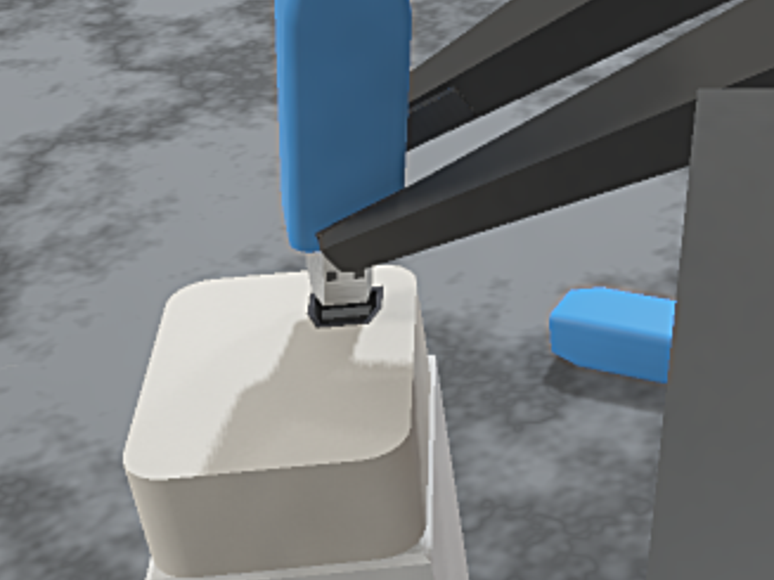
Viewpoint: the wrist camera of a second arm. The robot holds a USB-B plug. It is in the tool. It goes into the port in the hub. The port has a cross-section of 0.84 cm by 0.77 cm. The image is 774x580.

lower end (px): (341, 285)
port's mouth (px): (345, 307)
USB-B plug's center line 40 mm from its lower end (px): (342, 42)
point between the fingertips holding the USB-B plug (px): (319, 213)
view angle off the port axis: 59 degrees
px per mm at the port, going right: 7.6
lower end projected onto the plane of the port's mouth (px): (345, 307)
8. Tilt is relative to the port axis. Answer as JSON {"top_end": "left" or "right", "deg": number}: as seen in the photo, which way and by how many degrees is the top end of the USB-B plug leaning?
{"top_end": "right", "deg": 7}
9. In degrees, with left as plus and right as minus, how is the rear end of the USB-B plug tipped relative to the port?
-7°
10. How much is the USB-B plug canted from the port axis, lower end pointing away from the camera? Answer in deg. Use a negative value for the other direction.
17
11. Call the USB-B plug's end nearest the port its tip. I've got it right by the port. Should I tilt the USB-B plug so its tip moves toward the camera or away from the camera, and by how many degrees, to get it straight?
Tip toward the camera, 17°
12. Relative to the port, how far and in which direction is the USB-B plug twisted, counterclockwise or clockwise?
It's twisted 11° counterclockwise.
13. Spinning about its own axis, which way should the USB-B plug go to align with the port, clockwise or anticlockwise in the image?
It should go clockwise.
